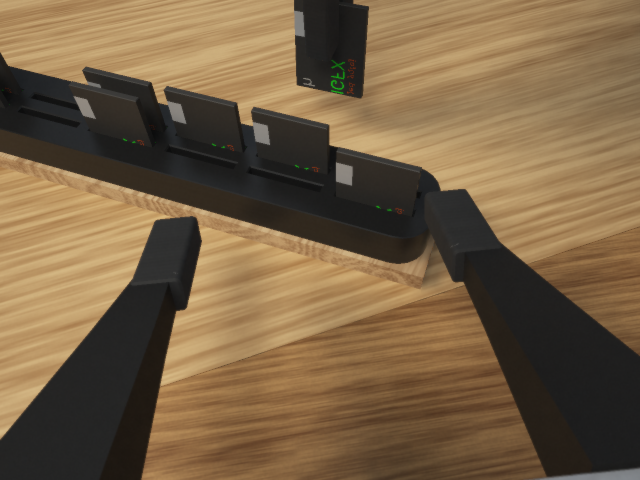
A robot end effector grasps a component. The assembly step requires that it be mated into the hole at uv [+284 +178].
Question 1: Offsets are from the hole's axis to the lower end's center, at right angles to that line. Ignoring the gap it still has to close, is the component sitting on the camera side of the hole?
No
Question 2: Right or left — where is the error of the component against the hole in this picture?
Right
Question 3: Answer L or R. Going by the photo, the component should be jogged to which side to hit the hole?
L
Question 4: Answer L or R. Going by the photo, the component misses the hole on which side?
R
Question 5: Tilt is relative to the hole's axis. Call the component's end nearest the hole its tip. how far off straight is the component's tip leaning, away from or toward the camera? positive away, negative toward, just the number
-7°
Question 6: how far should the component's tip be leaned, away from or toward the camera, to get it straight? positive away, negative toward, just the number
+7°
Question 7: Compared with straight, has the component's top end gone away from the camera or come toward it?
Away
